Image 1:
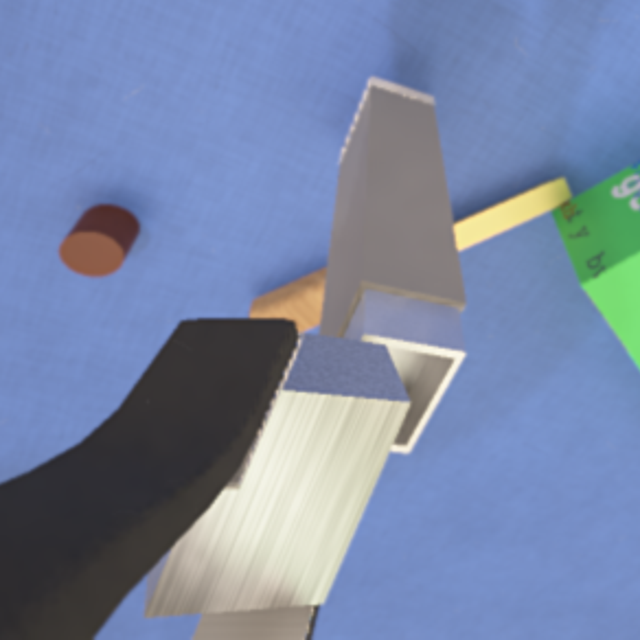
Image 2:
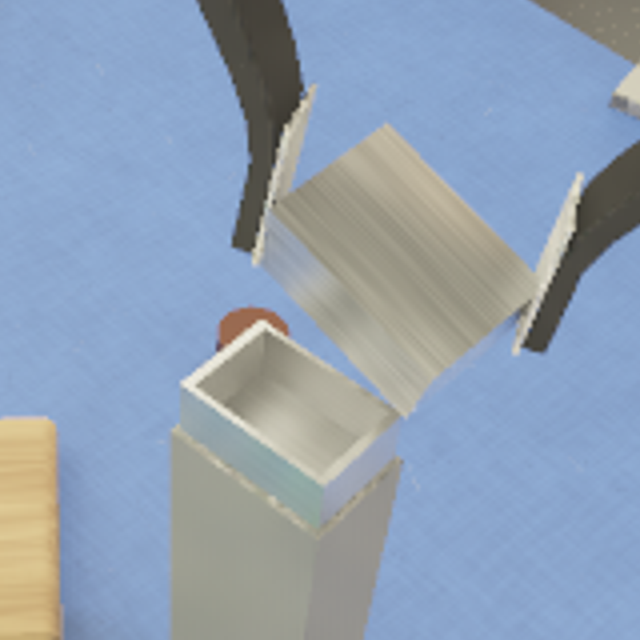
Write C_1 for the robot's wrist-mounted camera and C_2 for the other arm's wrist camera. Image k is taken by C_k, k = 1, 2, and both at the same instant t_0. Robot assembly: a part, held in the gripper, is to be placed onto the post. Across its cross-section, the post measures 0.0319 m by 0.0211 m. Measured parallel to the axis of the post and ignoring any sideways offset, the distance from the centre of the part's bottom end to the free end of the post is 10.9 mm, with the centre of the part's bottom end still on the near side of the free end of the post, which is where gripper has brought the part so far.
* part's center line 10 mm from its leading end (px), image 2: [399, 265]

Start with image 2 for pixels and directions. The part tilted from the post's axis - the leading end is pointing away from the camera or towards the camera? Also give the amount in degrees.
17 degrees away

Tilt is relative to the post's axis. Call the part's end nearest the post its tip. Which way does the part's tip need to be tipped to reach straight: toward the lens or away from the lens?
Toward the lens, by 17°.
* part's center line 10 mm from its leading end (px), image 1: [280, 472]

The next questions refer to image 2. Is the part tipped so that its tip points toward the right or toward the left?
Its tip points toward the left.

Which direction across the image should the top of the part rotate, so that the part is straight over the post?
Left
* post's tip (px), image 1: [388, 398]
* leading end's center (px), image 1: [275, 428]
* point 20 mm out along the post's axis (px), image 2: [300, 316]
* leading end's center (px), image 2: [384, 293]

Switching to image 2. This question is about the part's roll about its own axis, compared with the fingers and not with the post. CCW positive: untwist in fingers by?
+28°
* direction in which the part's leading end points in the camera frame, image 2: [-0.17, 0.34, 0.93]
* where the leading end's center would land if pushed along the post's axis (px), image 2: [376, 337]
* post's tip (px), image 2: [291, 399]
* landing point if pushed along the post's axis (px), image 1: [284, 376]

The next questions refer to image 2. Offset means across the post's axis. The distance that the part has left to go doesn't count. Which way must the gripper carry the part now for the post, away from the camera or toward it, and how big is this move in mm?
Toward the camera, 17.0 mm.

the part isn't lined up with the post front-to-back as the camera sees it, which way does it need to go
forward, toward the camera

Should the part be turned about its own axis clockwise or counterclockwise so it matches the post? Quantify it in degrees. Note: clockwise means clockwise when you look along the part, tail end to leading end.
4 degrees counterclockwise

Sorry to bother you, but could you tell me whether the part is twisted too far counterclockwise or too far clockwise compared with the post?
Clockwise
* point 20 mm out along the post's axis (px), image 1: [388, 497]
